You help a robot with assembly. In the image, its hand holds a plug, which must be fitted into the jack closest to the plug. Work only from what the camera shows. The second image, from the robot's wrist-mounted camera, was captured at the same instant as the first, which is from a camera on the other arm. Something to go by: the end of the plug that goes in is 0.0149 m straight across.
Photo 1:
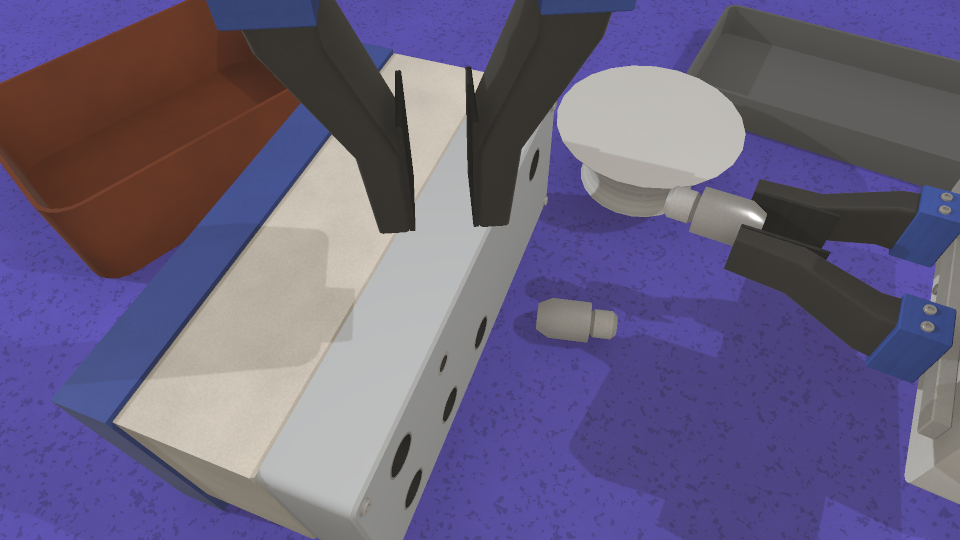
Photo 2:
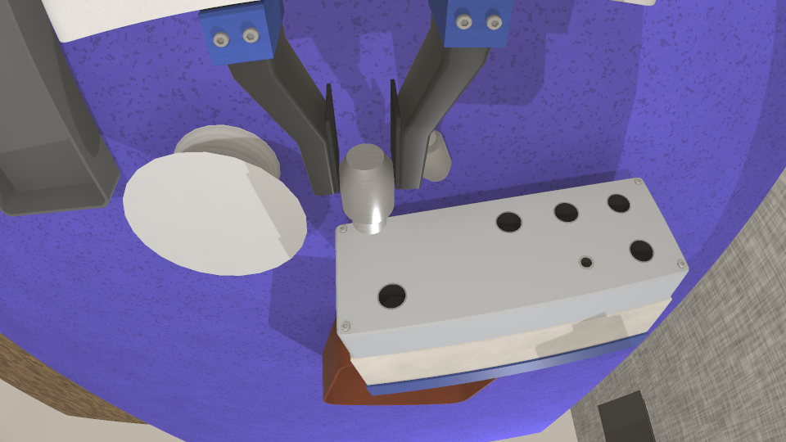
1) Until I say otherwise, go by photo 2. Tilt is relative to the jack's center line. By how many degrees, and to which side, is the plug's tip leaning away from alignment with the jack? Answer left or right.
8 degrees, left
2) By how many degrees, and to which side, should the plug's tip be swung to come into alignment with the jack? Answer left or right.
8 degrees, right
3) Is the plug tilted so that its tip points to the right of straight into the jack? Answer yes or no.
no
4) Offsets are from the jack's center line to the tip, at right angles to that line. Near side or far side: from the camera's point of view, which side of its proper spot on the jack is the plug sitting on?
Far side
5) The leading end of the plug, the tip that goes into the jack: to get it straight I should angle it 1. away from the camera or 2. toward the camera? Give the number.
2
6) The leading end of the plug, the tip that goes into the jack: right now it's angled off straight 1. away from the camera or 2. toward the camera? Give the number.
1
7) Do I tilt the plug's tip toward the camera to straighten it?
Yes.
